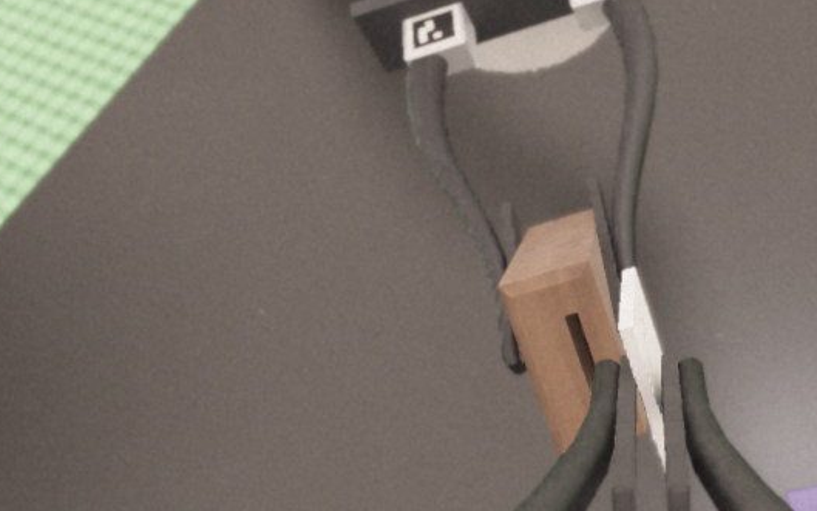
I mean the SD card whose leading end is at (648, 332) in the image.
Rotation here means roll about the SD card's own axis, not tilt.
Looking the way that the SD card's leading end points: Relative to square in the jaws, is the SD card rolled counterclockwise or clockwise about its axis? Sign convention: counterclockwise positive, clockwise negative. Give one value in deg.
16

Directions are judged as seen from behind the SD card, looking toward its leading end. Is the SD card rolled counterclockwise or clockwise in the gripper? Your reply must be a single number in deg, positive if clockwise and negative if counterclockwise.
-16

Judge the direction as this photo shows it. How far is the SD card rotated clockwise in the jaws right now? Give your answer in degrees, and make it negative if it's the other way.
-16

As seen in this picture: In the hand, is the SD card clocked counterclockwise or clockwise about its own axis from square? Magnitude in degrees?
Counterclockwise, 16°
